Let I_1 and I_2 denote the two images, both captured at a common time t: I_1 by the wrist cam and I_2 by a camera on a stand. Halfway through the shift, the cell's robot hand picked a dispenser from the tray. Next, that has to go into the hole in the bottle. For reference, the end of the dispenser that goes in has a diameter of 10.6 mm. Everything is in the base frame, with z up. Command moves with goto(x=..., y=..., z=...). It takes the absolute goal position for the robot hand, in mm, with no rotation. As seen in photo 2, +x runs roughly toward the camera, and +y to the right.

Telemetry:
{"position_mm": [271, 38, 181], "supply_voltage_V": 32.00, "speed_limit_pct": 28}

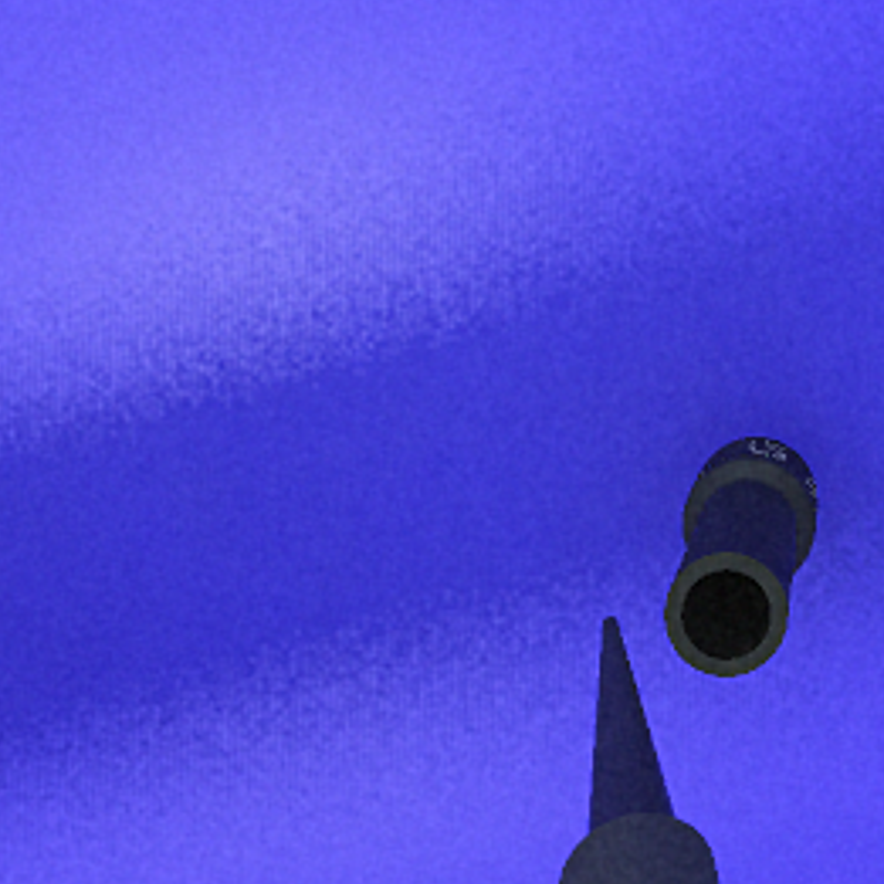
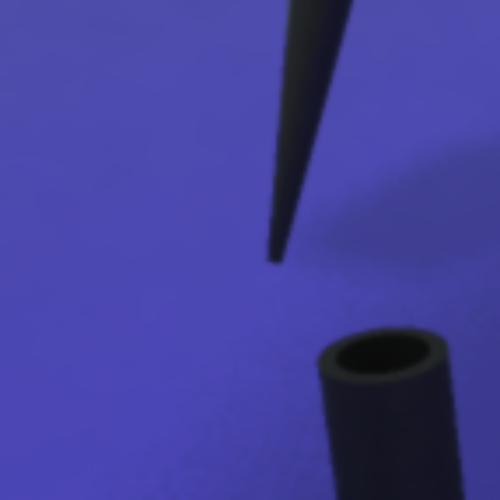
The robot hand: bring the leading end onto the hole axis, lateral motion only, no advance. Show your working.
Now at [271, 38, 181]
Move by [-10, 11, 0]
x: 271 - 10 = 261
y: 38 + 11 = 49
z: 181 + 0 = 181
Answer: goto(x=261, y=49, z=181)
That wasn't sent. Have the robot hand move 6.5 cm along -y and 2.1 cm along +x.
goto(x=292, y=-27, z=181)
